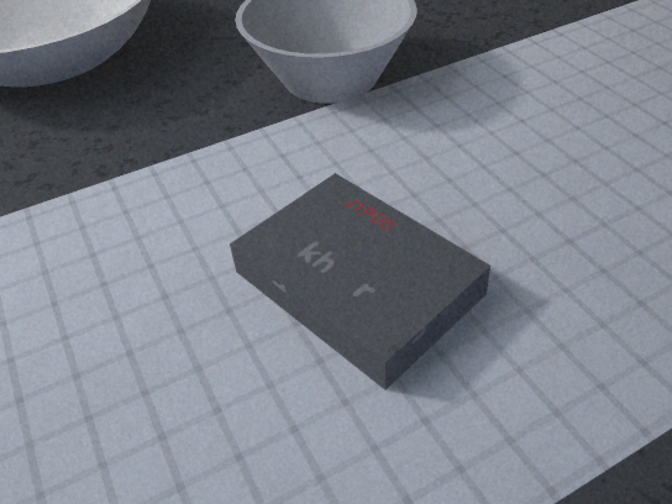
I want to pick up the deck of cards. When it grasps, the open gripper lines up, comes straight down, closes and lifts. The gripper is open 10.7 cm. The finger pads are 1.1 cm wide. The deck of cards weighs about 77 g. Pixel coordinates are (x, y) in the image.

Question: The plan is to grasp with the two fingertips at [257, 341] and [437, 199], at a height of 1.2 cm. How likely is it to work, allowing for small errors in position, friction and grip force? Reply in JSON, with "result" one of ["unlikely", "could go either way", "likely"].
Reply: {"result": "likely"}
